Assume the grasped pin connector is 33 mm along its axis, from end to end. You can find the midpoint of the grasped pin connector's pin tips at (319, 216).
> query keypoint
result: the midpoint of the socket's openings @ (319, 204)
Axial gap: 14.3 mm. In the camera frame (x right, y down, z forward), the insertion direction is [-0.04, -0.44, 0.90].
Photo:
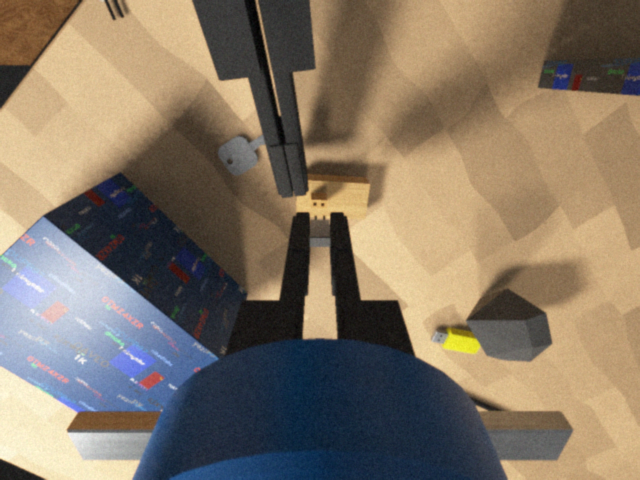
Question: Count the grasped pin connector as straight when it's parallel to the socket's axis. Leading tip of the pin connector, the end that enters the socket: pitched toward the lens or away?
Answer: Toward the lens
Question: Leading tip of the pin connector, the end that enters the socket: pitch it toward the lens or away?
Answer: Away
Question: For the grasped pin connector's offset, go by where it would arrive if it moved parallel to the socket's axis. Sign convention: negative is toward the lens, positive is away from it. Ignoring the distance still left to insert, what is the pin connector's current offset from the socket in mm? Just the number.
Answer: 2.9
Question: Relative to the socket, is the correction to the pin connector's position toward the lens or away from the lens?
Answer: Toward the lens
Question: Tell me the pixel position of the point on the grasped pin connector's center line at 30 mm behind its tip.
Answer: (319, 239)
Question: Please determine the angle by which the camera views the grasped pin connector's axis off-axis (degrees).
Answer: 24.5°
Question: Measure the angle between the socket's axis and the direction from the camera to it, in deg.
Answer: 20.4°
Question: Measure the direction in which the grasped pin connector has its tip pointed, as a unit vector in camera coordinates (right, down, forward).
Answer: [0.00, -0.47, 0.88]
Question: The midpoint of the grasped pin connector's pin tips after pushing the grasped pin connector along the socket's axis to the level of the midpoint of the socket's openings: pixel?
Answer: (319, 208)
